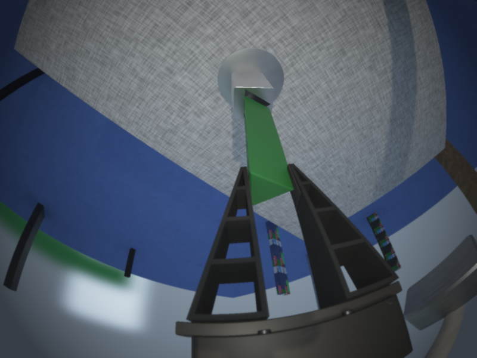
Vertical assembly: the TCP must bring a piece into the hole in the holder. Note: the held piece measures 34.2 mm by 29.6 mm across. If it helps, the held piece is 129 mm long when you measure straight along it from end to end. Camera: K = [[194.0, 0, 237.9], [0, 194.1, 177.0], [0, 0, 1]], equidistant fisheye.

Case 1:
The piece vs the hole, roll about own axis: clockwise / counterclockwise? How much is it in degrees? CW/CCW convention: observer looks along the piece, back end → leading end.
Counterclockwise, 3°
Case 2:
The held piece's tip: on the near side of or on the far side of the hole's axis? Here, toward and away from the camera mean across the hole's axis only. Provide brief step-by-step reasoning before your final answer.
Leading end at [252, 108], hole at [253, 103]
Gap along the axis ≈ 0.7 mm
Pushed straight in, it lands at [252, 108]
Its miss has a component of 3.9 px to the far side
Scale that way ≈ 0.77 px/mm
Offset = 3.9 / 0.77 = 5.1 mm
Final answer: Far side
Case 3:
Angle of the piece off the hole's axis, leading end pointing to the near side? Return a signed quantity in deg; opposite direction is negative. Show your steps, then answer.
Leading end at [252, 108]
50 mm back along its center line: [256, 129]
If it were straight, that would be at [259, 129]
The difference has a component of 0.9 px to the near side
At about 0.9 px/mm, that's 0.9 / 0.9 = 1.0 mm
Its back end leans asin(1.0 / 50) = 1° that way, so its leading end points to the far side
Final answer: -1
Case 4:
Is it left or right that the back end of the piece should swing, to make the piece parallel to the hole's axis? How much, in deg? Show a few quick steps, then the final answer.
Leading end at [252, 108]
50 mm back along its center line: [256, 129]
If it were straight, that would be at [259, 129]
The difference has a component of 2.8 px left
At about 1.05 px/mm, that's 2.8 / 1.05 = 2.7 mm
Its back end leans asin(2.7 / 50) = 3° that way, so its leading end points right
Final answer: Right, 3°
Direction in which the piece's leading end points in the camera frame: [0.00, -0.69, 0.72]
